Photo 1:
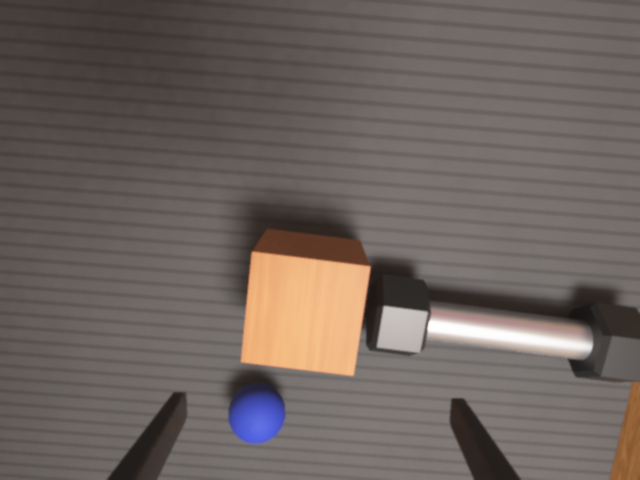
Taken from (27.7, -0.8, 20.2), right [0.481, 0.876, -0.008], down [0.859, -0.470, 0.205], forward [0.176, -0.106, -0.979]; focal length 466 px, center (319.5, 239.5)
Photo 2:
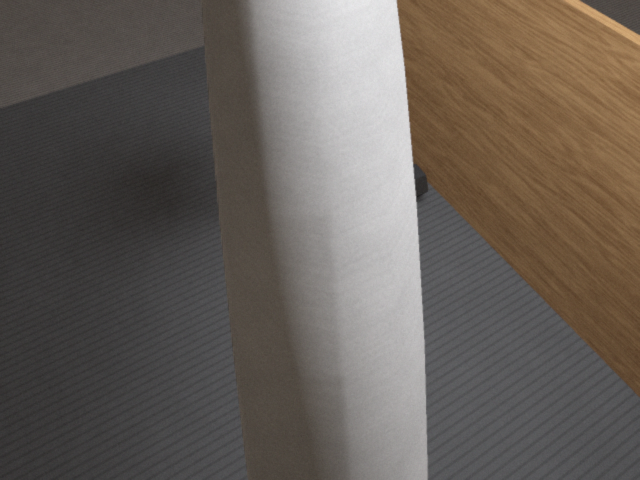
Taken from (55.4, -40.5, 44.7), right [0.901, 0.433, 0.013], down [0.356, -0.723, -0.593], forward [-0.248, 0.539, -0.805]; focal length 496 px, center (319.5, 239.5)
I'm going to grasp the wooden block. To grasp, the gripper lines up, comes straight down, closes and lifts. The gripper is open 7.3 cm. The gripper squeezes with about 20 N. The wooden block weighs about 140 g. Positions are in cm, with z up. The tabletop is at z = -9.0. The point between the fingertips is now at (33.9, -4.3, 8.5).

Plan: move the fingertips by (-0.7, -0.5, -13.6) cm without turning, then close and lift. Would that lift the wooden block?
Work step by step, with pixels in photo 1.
Open fingertips: (242, 264) and (372, 267)
Their height above the table: 3.9 cm
Way in: clear.
The fingers overlap it by 2.5 cm from their tips.
Width at the pads: 6.0 cm
Once gripped, the pads press on it about 5° from head-on.
Weight: about 140 g
Center of mass: (306, 295), 2.0 cm horizontally from the middle of where it's gripped
The pads can hold that.
Answer: Yes.
